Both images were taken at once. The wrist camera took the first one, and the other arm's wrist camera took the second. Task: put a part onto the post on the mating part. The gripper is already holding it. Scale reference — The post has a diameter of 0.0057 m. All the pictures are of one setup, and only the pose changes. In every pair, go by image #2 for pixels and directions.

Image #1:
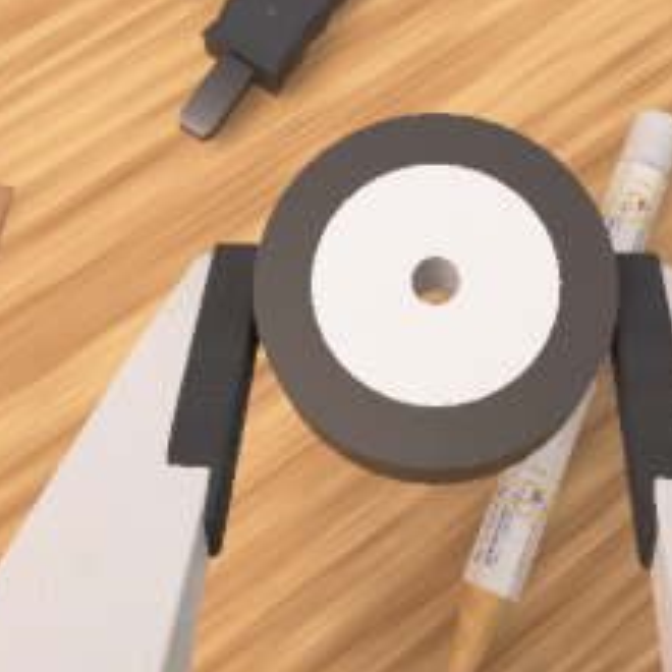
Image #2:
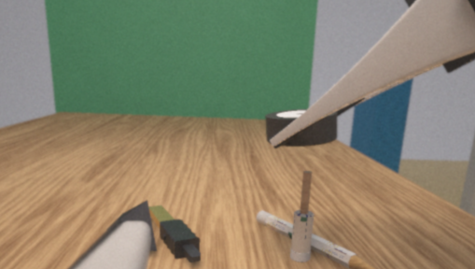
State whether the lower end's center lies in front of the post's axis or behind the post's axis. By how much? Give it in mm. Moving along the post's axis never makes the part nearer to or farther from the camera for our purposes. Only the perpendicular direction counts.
9.2 mm in front
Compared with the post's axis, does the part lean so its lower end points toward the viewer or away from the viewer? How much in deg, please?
2° away
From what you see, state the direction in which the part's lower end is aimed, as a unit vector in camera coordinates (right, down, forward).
[0.06, 0.95, 0.31]

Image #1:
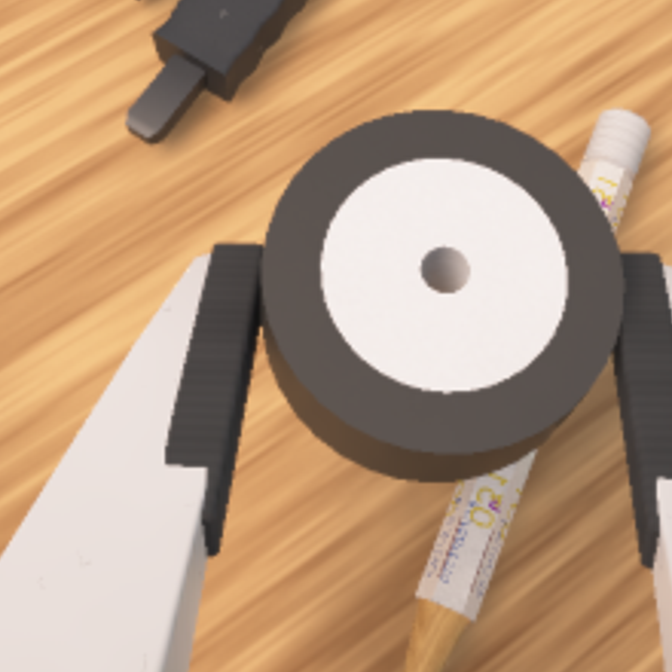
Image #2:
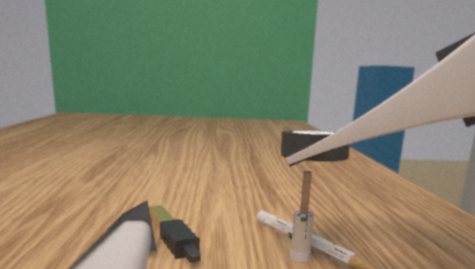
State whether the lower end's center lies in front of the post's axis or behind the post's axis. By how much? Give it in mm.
1.5 mm in front
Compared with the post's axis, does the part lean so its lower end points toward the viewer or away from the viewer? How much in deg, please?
5° toward
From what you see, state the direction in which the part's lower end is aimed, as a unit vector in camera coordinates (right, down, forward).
[-0.03, 0.98, 0.20]

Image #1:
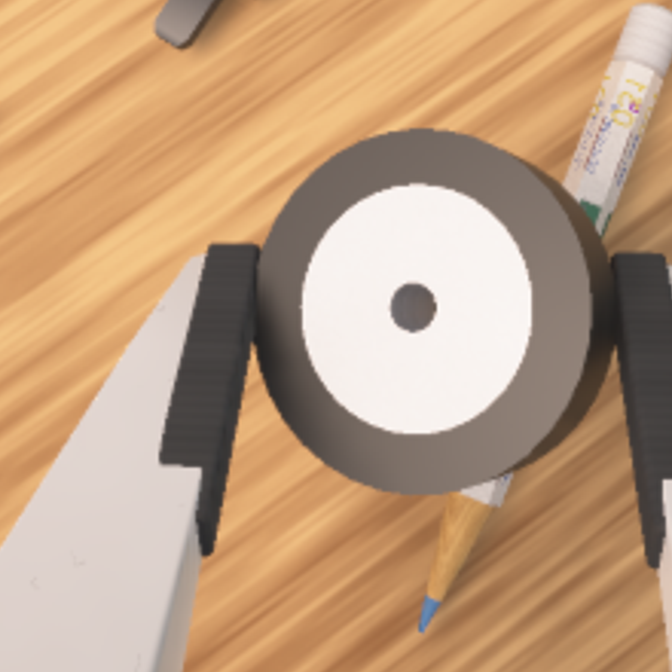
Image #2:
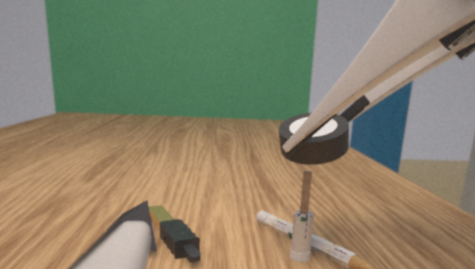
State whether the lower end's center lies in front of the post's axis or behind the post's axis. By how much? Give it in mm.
0.6 mm behind
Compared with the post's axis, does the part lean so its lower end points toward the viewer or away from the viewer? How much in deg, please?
18° away
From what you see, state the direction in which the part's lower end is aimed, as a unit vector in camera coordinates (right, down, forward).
[0.13, 0.83, 0.54]

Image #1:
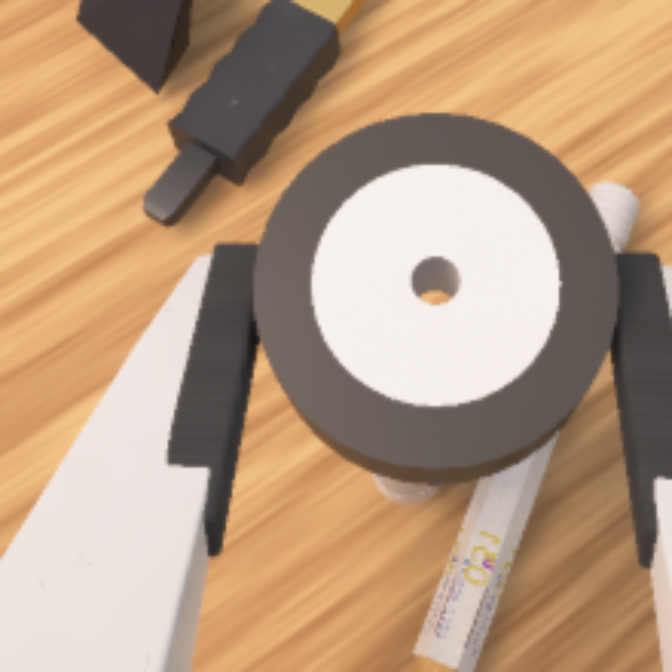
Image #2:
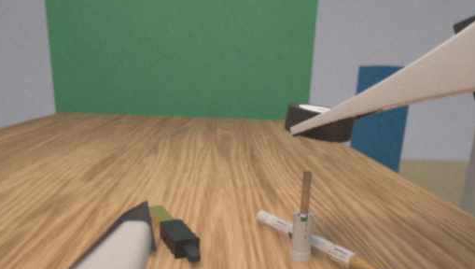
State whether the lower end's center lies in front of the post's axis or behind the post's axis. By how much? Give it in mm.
4.1 mm behind
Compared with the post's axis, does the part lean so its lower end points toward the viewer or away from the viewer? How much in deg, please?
2° away
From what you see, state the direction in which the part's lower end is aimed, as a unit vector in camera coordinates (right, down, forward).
[-0.16, 0.93, 0.33]

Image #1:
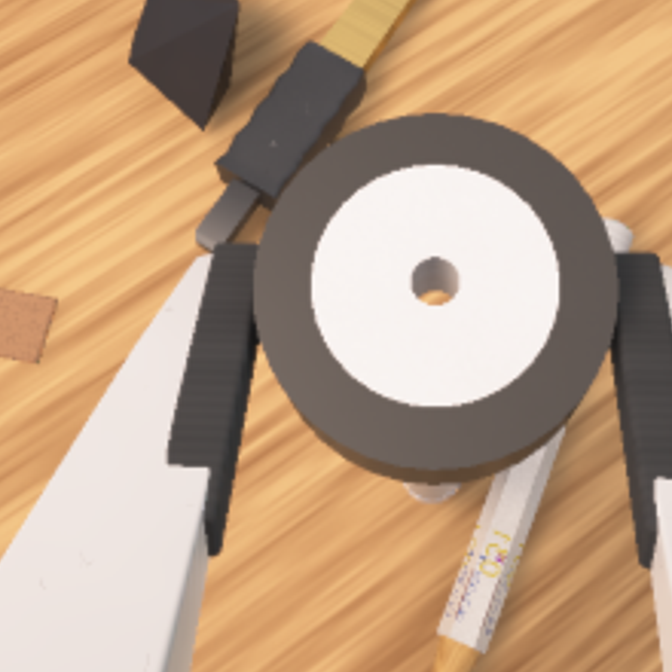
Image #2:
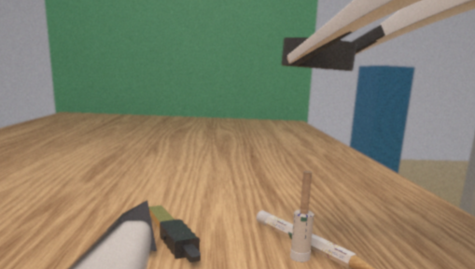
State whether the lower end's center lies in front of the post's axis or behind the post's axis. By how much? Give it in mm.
0.0 mm
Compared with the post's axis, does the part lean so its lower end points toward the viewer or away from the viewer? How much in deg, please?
1° away
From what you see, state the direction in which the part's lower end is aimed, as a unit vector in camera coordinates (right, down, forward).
[-0.08, 0.95, 0.30]
